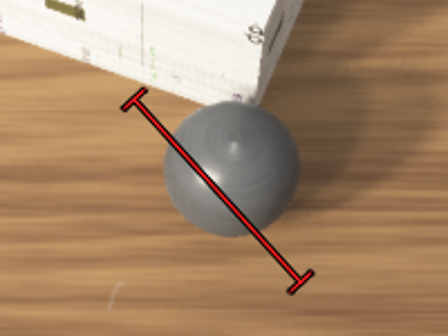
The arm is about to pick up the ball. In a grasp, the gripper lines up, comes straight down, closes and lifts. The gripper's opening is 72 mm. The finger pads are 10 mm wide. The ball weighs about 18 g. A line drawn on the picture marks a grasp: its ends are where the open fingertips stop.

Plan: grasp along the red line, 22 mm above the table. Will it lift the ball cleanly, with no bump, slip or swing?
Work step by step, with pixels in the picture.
Open fingertips: (134, 99) and (300, 282)
Way in: clear.
The fingers overlap it by 16 mm from their tips.
Width at the pads: 36 mm
Once gripped, the pads press on it about 20° from head-on.
Weight: about 18 g
Center of mass: (231, 168), 8 mm horizontally from the middle of where it's gripped
The pads can hold that.
Answer: Yes
